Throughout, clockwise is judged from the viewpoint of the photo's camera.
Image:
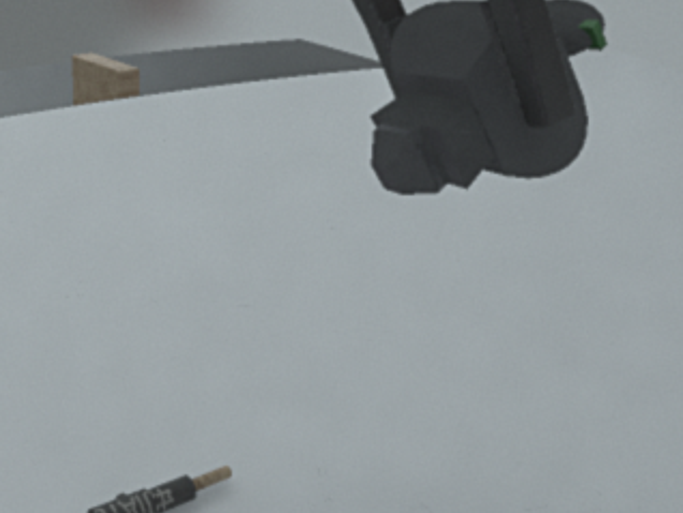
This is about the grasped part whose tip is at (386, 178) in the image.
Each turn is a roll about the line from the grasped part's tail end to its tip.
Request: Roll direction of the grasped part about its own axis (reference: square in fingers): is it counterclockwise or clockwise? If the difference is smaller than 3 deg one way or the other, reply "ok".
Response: clockwise
